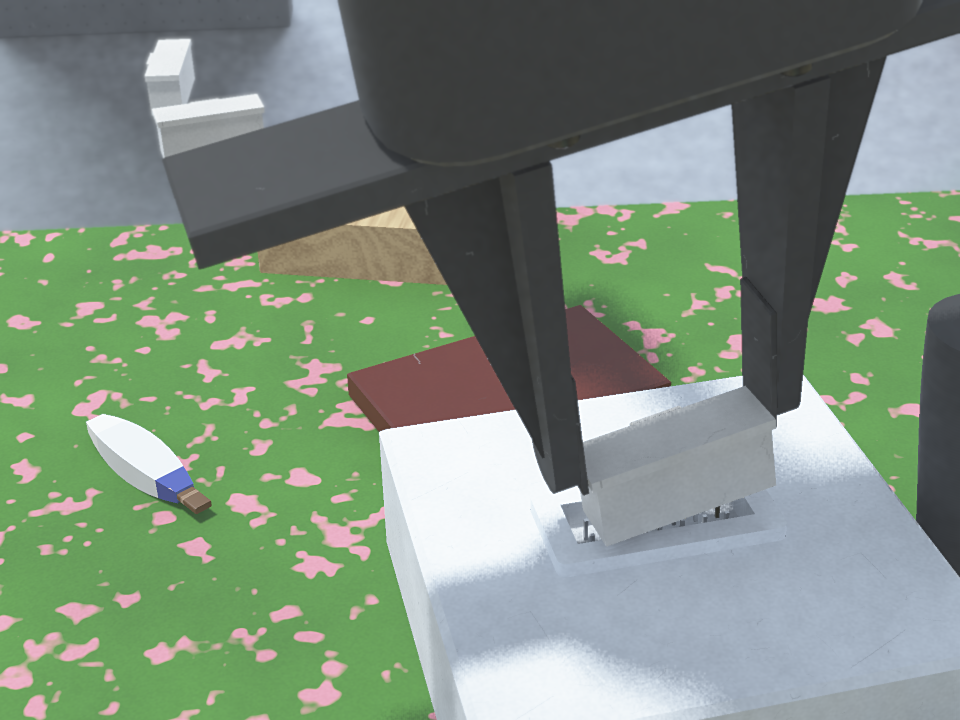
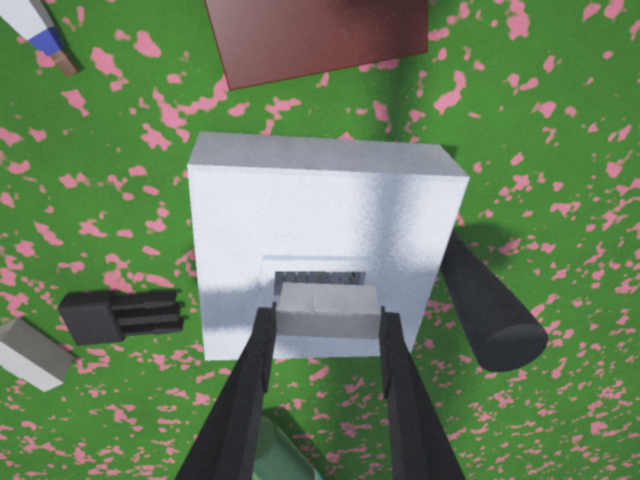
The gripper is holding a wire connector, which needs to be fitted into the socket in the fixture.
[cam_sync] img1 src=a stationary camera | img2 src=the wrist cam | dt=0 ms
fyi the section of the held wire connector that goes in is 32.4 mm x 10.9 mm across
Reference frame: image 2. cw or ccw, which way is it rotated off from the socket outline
ccw
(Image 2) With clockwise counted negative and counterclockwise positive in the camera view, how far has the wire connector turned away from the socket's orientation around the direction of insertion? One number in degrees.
+5°
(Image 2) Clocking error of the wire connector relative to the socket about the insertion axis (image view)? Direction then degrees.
CCW 5 deg
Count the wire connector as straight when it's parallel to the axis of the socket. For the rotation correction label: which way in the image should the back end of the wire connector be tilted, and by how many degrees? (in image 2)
Right, 8°
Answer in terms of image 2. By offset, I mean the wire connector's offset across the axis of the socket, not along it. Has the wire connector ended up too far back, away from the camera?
Yes
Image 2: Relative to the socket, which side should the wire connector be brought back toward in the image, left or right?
Left
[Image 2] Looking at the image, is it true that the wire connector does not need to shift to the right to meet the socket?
Yes
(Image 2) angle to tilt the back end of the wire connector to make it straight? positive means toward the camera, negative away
-3°
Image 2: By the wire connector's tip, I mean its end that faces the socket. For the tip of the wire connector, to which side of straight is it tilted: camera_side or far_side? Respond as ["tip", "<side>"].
["tip", "far_side"]
